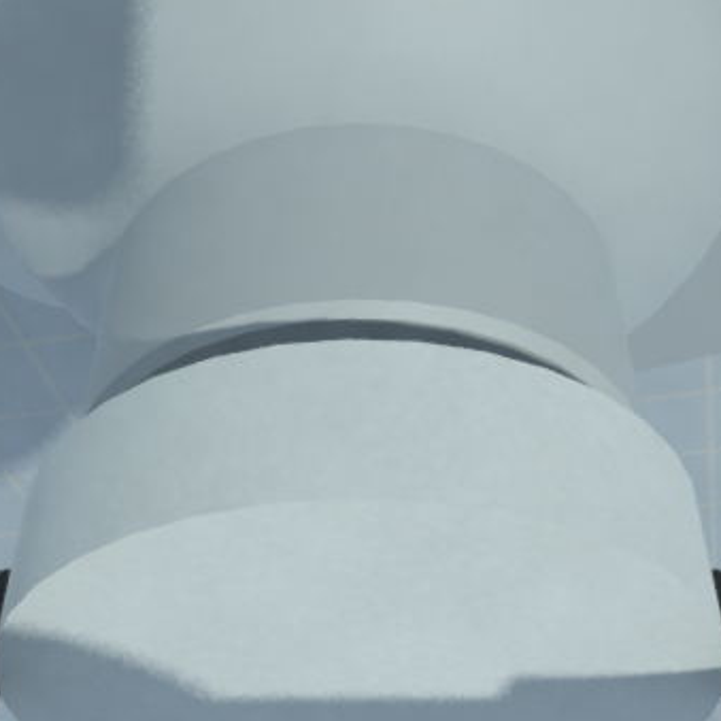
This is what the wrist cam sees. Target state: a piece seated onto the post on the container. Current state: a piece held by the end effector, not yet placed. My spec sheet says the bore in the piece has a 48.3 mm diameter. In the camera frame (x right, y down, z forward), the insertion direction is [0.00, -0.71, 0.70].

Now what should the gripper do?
It's lined up and straight, so guide it straight on.
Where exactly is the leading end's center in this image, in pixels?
(361, 547)
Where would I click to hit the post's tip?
(361, 496)
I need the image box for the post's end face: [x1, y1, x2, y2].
[87, 318, 636, 625]
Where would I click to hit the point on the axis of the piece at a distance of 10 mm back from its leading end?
(361, 666)
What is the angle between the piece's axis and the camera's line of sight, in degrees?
59.8 degrees
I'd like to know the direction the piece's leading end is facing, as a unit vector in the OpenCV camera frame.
[0.00, -0.71, 0.70]
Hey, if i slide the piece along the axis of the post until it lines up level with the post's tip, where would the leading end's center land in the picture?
(361, 498)
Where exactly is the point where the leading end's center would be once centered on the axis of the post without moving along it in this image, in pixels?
(361, 545)
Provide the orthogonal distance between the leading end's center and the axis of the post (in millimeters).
0.3 mm
